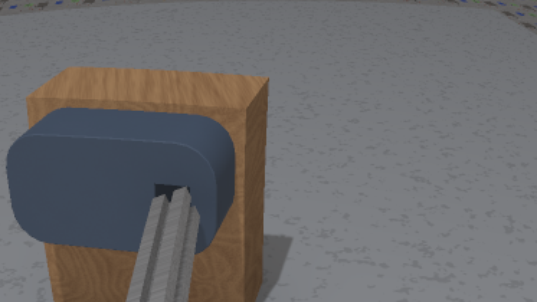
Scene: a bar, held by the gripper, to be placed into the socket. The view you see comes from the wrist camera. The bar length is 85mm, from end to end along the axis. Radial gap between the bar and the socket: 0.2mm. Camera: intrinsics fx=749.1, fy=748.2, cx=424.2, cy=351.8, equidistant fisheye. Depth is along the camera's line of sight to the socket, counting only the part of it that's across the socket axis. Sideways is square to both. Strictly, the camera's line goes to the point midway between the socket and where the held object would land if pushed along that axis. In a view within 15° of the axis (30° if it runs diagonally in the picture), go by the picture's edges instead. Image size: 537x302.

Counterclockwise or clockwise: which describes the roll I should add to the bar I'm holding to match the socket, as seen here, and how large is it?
Clockwise, 21°.
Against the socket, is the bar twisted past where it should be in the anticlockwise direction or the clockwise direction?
anticlockwise
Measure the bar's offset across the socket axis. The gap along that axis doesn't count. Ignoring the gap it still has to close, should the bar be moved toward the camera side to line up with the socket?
No
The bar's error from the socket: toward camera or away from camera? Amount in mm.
Toward camera, 2 mm.
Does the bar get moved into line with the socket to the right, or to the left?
left
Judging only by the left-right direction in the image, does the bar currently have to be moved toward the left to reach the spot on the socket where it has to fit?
Yes
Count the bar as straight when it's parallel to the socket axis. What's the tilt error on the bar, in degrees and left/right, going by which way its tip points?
10° left
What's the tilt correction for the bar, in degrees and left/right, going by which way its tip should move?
10° right
